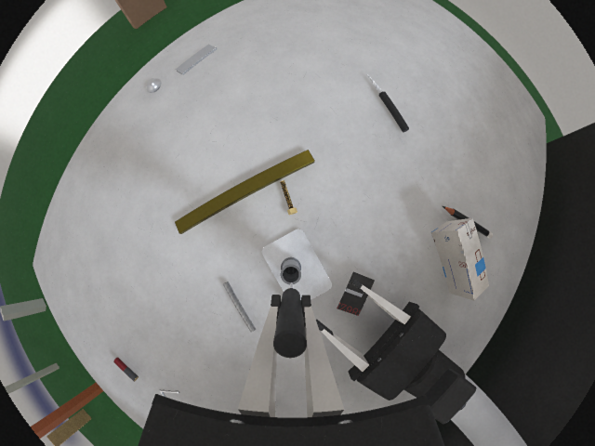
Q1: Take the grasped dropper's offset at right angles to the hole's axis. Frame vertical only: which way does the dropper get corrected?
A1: Toward the top

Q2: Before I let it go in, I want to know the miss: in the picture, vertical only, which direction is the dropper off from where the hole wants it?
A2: Down
